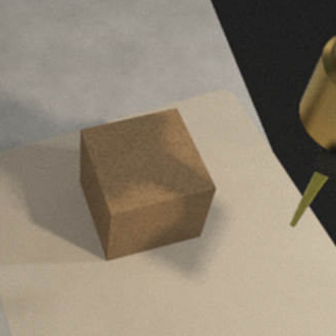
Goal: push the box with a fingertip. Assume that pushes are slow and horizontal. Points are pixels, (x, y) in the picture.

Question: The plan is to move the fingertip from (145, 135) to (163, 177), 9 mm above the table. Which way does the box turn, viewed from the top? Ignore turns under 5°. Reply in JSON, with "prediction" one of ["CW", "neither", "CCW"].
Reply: {"prediction": "CW"}
